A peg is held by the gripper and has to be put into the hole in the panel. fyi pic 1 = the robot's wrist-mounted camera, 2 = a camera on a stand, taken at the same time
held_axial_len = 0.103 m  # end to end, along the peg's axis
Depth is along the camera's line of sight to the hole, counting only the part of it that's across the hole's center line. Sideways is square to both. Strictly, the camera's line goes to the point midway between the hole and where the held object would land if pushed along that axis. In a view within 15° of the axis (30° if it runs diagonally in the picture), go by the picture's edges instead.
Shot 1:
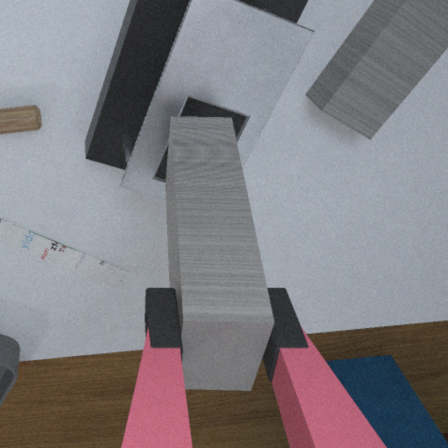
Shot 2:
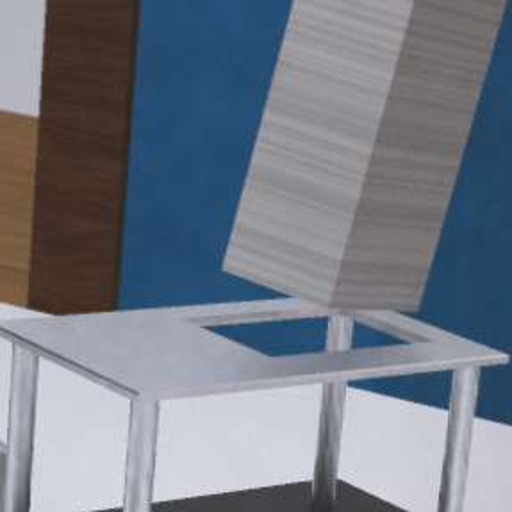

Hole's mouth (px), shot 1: (199, 148)
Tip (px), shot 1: (196, 154)
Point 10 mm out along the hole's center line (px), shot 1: (204, 158)
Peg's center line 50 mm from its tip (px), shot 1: (205, 234)
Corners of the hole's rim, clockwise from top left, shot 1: (188, 97), (247, 117), (209, 193), (154, 177)
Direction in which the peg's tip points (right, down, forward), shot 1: [0.03, -0.74, 0.68]
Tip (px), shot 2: (321, 291)
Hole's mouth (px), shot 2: (308, 329)
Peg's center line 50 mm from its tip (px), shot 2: (393, 33)
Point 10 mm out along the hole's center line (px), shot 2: (313, 279)
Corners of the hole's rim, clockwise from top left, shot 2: (186, 319), (340, 306), (428, 340), (272, 355)
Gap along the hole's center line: 9 mm
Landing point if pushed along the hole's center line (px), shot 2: (317, 334)
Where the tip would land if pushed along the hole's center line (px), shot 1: (193, 145)
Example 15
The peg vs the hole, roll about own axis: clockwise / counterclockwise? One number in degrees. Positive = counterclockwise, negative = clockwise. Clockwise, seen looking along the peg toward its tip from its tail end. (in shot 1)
19
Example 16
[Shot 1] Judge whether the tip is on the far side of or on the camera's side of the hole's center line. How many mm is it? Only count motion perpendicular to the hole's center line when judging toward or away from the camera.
Camera's side, 3 mm
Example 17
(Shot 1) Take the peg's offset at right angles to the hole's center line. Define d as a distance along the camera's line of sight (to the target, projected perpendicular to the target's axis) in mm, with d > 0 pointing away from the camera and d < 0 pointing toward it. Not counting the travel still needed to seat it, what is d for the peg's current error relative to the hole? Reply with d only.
-3
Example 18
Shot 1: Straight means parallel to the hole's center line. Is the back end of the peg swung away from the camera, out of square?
Yes
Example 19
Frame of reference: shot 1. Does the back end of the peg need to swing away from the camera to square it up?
No
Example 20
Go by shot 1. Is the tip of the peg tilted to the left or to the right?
The tip is tilted to the right.
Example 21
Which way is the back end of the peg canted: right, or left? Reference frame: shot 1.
It's canted left.
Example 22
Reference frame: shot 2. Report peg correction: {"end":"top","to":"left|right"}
{"end":"top","to":"left"}
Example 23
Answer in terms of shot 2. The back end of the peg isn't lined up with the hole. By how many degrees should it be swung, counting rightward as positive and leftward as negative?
-10°
